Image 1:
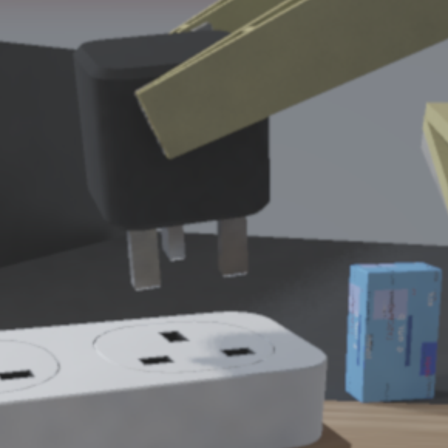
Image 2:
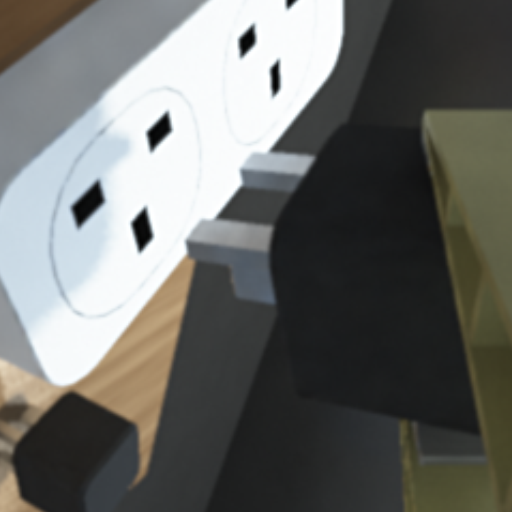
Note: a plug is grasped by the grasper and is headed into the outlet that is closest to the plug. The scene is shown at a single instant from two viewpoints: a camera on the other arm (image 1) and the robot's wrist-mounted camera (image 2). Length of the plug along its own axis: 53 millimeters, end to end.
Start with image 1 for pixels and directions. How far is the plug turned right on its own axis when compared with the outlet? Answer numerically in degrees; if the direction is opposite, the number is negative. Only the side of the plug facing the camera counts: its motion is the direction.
-7
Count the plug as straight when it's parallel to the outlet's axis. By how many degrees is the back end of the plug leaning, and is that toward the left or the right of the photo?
4°, toward the left.
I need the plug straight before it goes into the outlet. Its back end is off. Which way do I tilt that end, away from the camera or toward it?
Away from the camera.
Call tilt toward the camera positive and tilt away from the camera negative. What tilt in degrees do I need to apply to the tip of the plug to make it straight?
+10°
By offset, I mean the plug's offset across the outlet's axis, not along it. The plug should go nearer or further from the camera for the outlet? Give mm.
Nearer, 2 mm.
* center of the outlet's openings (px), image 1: [184, 344]
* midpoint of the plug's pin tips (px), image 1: [180, 265]
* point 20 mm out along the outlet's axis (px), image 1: [185, 268]
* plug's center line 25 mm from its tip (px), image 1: [174, 168]
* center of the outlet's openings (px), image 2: [135, 203]
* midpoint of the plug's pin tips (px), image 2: [228, 243]
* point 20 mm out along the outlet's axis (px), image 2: [225, 234]
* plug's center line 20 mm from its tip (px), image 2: [331, 257]
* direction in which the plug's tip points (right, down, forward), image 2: [-0.92, -0.11, 0.37]
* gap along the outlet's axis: 20 mm
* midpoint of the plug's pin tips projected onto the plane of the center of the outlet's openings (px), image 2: [138, 211]
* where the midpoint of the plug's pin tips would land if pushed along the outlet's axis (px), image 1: [179, 342]
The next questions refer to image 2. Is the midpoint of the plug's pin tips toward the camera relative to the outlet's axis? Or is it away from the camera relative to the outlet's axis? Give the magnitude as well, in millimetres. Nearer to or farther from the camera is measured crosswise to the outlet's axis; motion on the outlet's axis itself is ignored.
2 mm away
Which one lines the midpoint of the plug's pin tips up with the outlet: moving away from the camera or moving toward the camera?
toward
